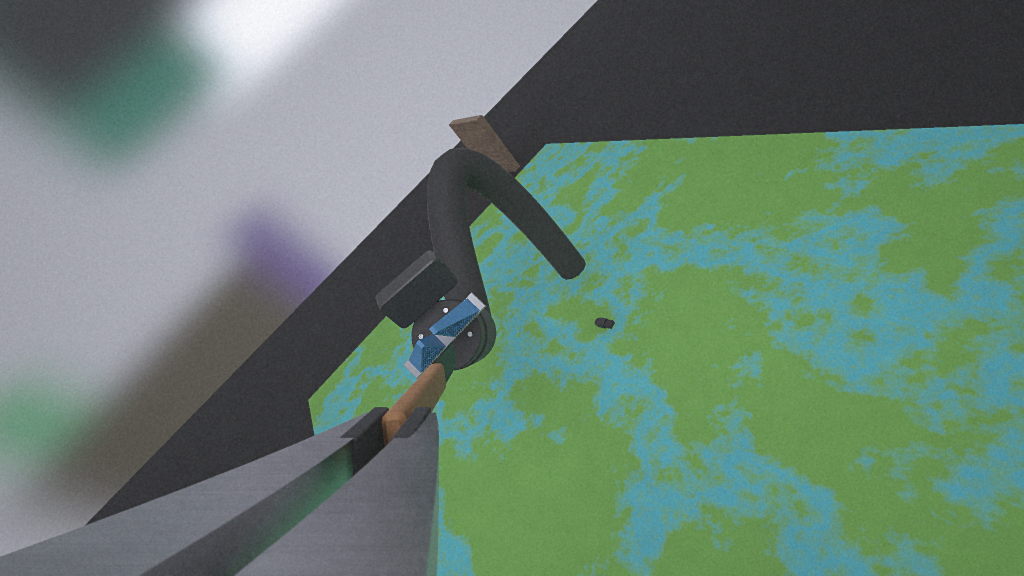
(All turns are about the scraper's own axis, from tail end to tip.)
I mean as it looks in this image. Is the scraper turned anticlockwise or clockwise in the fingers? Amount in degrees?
7 degrees anticlockwise
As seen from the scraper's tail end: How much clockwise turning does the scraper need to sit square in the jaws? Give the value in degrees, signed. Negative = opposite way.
7
